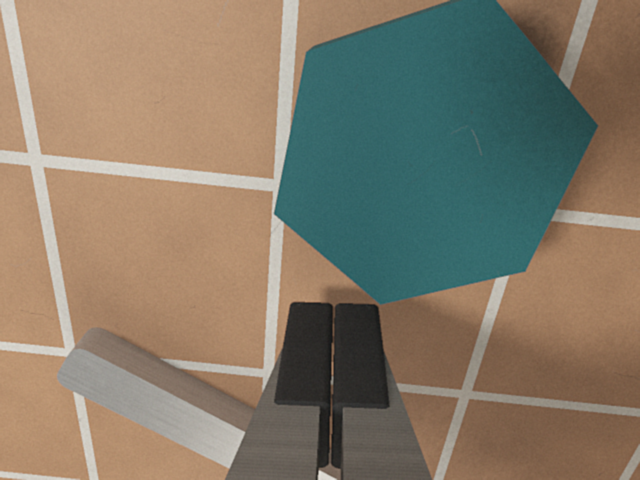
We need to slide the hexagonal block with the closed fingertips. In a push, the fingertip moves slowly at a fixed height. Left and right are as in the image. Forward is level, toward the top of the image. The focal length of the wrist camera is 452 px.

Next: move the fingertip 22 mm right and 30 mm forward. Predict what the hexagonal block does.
It slides, and turns counterclockwise by about 25° (seen from above).

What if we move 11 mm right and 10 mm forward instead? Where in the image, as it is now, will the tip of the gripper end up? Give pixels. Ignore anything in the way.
(379, 299)

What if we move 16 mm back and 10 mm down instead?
(333, 355)

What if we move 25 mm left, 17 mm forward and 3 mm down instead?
(227, 264)
